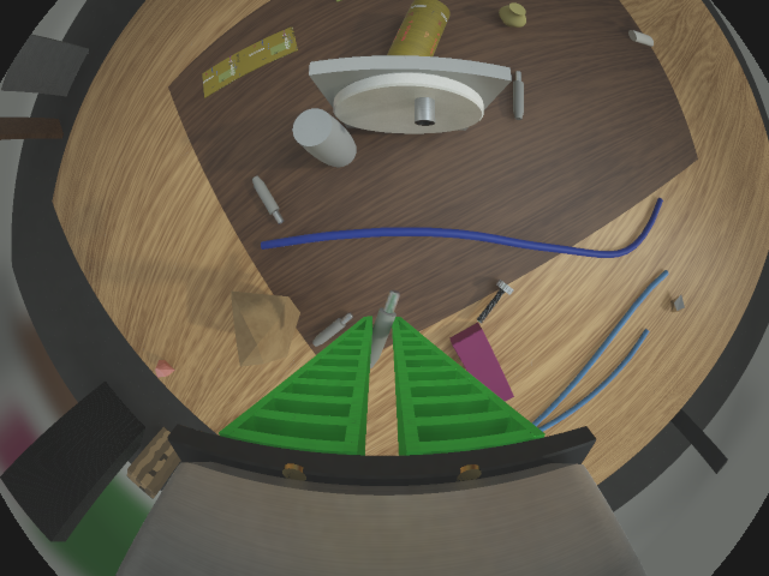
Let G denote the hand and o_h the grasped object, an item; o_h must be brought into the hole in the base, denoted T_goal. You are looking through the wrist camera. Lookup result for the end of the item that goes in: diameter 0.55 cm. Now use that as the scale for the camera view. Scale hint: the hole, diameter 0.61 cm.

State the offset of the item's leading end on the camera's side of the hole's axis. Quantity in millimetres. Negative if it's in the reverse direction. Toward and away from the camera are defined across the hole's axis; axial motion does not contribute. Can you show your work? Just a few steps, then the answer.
Tip at (395, 291), hole at (424, 122)
Gap along the axis ≈ 80.4 mm
Pushed straight in, it lands at (397, 116)
Its miss has a component of 6.1 px nearer to the camera
Scale that way ≈ 0.66 px/mm
Offset = 6.1 / 0.66 = 9.2 mm
Answer: 9.2

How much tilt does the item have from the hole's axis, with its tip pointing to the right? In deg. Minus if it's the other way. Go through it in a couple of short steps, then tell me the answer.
Tip at (395, 291)
30 mm back along its center line: (375, 344)
If it were straight, that would be at (394, 347)
The difference has a component of 18.4 px to the left
At about 1.97 px/mm, that's 18.4 / 1.97 = 9.3 mm
Its tail end leans asin(9.3 / 30) = 18° that way, so its tip points to the right
Answer: 18

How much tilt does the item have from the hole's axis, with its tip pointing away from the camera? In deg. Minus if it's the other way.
0

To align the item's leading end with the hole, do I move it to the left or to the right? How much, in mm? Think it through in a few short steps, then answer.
Tip at (395, 291), hole at (424, 122)
Gap along the axis ≈ 80.4 mm
Pushed straight in, it lands at (397, 116)
Its miss has a component of 27.4 px to the left
Scale that way ≈ 2.2 px/mm
Offset = 27.4 / 2.2 = 12.5 mm
Answer: 12.5 mm right

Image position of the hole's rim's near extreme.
(425, 121)

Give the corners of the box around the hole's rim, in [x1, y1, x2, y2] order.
[418, 121, 431, 124]

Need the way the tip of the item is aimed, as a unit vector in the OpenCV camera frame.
[0.32, -0.90, -0.31]

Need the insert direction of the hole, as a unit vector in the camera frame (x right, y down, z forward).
[0.01, -0.96, -0.29]

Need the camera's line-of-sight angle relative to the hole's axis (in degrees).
72

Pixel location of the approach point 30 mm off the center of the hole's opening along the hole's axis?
(424, 183)
